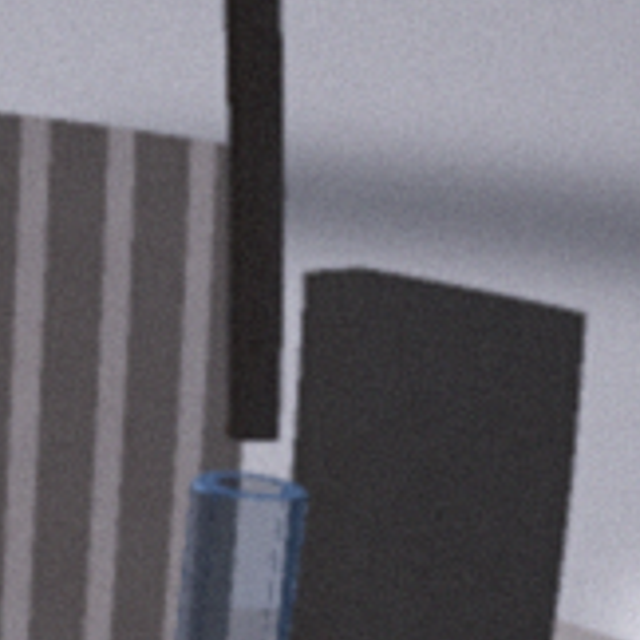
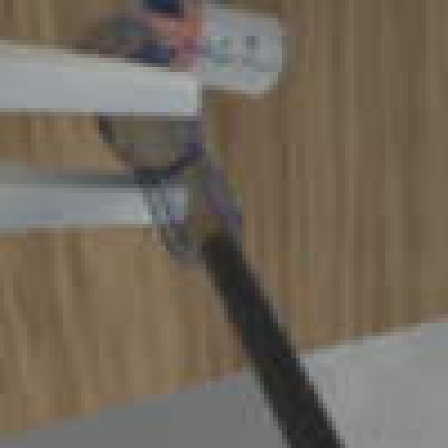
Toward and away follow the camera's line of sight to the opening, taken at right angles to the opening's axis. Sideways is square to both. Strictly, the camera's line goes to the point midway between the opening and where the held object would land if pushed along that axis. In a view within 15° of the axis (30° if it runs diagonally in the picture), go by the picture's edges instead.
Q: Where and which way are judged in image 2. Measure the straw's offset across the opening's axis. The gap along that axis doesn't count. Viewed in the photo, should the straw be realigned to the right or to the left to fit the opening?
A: Left
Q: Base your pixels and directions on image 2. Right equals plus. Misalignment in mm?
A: 1.0 mm
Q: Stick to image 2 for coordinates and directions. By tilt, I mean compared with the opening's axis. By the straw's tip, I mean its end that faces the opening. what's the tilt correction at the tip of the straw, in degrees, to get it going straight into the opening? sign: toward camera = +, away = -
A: +5°
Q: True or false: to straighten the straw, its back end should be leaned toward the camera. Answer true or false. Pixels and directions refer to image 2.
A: false
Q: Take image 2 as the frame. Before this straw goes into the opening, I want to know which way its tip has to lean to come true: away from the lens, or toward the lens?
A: Toward the lens
